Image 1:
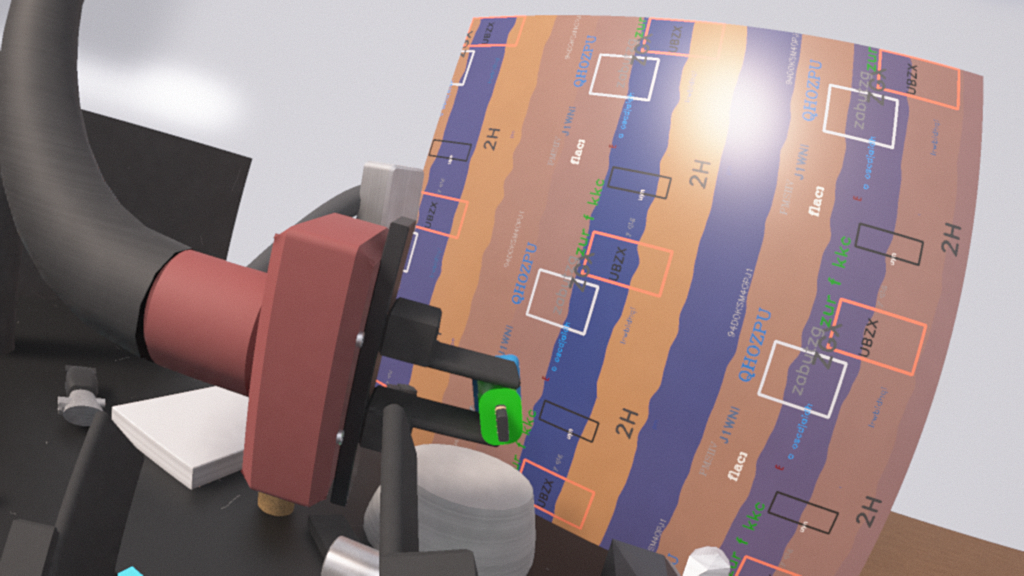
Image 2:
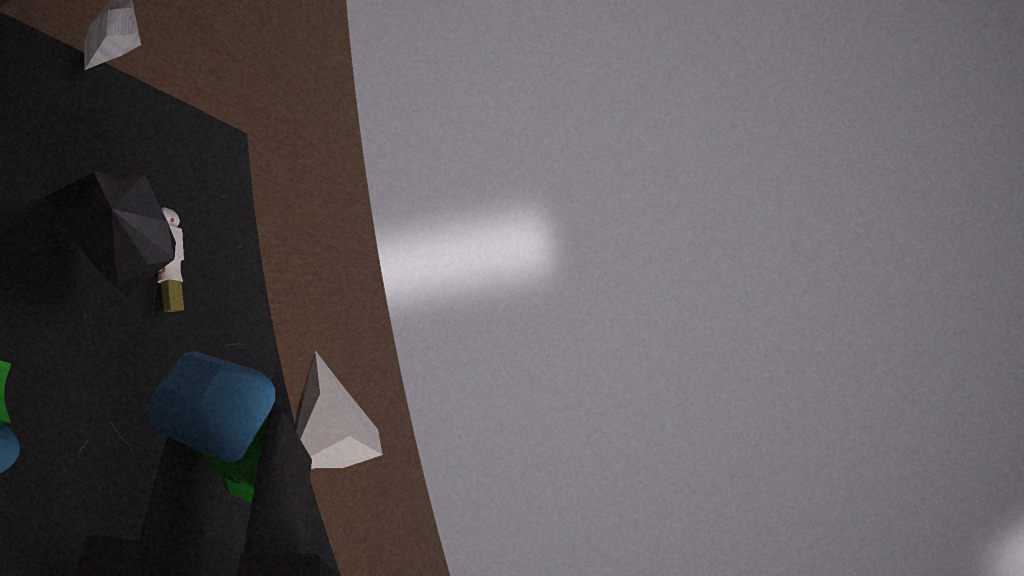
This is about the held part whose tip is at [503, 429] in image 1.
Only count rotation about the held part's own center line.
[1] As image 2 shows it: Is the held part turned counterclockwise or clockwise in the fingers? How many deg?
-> 20.1° clockwise
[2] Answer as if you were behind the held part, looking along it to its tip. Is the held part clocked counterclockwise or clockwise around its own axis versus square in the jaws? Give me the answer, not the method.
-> clockwise
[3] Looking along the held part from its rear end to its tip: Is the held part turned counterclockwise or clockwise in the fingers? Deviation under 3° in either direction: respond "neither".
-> clockwise
